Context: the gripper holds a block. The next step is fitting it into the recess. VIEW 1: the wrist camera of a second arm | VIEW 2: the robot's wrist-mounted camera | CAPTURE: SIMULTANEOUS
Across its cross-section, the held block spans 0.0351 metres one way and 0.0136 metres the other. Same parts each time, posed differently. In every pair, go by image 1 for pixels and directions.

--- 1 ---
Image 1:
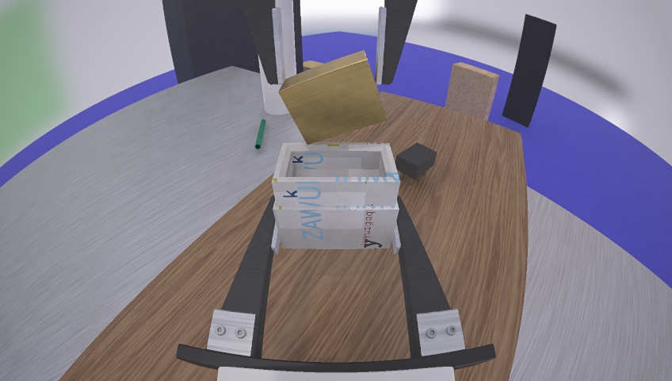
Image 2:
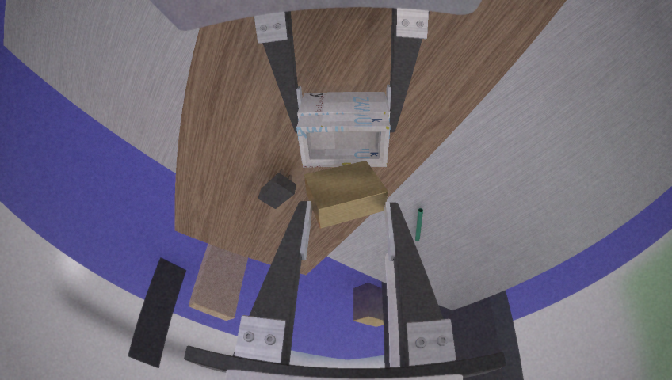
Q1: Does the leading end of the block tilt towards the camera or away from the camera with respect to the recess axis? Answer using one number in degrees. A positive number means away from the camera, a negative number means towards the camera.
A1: +2.1
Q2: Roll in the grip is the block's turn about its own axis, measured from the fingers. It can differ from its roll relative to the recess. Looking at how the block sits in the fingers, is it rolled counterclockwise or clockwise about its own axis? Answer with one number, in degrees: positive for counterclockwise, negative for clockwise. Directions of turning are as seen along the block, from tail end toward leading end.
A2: -0.5
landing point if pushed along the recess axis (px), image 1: [345, 143]

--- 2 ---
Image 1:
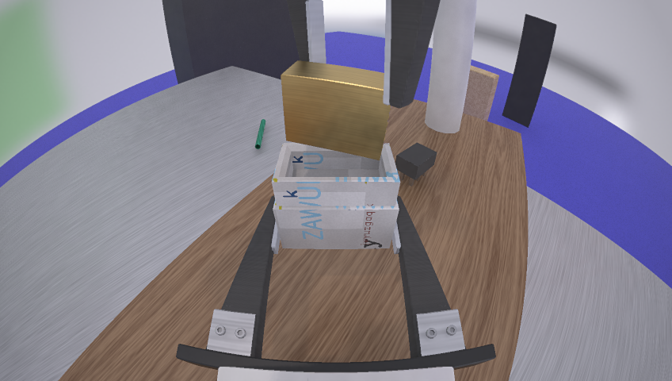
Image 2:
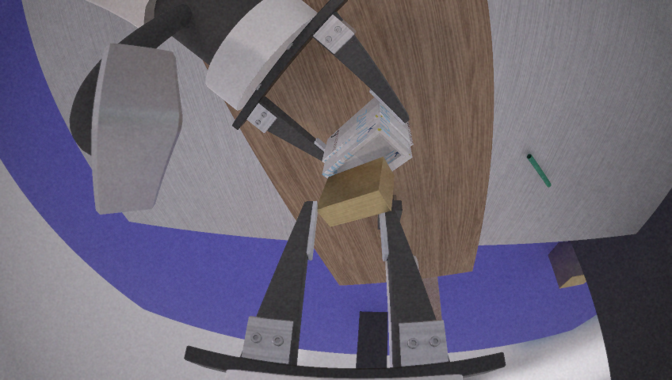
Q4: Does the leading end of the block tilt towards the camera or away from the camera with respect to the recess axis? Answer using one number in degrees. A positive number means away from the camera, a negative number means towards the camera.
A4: +5.7
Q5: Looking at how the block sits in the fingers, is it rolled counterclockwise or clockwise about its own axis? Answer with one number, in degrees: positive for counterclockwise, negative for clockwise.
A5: +31.5
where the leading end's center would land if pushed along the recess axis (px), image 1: [336, 164]

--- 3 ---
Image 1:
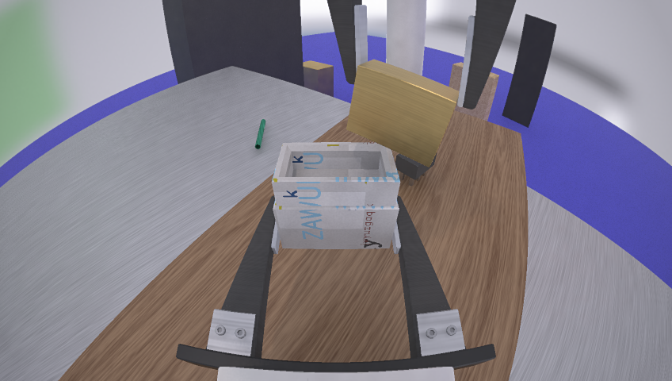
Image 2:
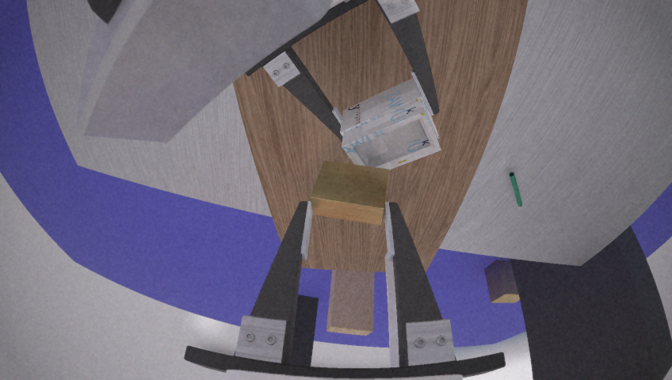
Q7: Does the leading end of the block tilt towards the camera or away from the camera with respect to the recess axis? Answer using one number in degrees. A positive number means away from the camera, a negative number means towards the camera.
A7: +1.4
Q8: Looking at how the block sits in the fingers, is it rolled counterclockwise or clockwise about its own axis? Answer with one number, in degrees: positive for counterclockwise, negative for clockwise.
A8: +0.2
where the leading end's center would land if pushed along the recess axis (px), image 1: [389, 160]

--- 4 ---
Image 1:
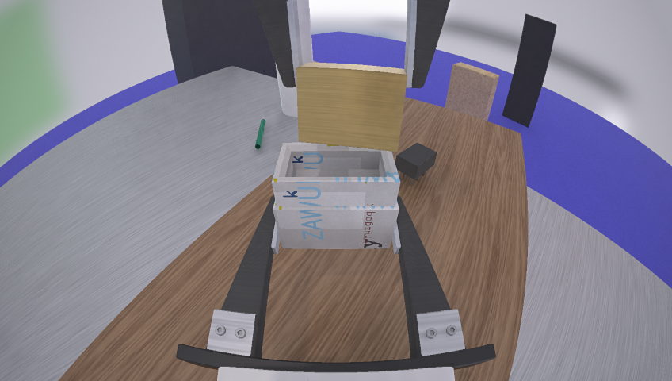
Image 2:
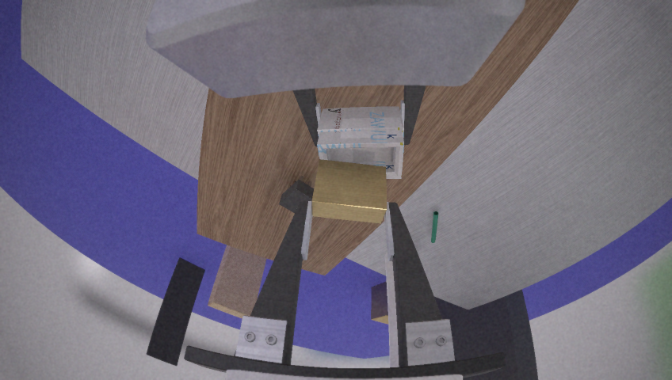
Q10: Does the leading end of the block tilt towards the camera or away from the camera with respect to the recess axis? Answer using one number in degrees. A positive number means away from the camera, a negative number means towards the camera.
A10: -8.0
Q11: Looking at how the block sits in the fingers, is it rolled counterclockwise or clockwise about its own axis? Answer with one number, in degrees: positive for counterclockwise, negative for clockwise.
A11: -5.4
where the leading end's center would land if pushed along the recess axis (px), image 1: [348, 166]

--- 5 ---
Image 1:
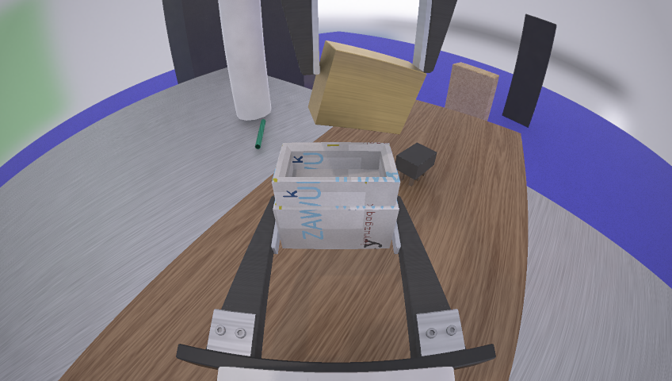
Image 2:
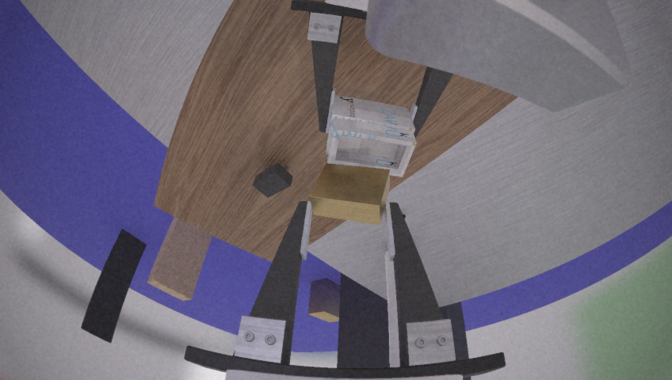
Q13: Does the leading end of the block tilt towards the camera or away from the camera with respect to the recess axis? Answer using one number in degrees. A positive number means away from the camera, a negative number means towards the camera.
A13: -1.6
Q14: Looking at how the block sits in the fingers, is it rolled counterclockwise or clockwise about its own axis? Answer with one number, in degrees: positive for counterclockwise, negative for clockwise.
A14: +6.0
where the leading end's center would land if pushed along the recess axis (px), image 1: [353, 155]

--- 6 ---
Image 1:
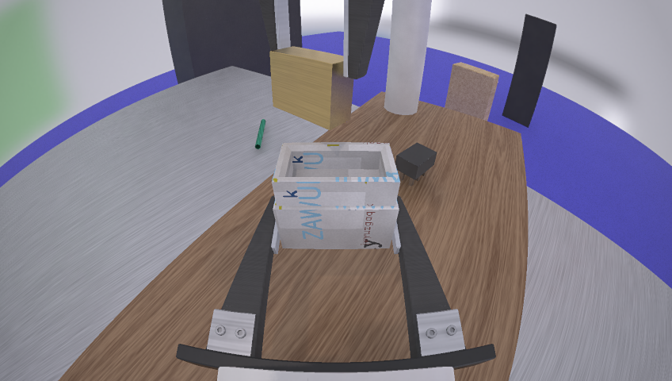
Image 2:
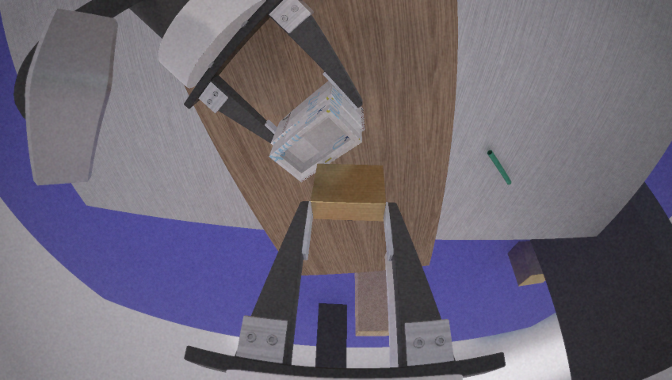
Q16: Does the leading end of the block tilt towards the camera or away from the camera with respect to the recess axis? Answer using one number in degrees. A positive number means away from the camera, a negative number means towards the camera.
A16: -0.5
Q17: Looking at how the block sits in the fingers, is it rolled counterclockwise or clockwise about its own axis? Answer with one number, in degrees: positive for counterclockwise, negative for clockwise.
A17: 0.0
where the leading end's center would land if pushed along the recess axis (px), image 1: [311, 136]
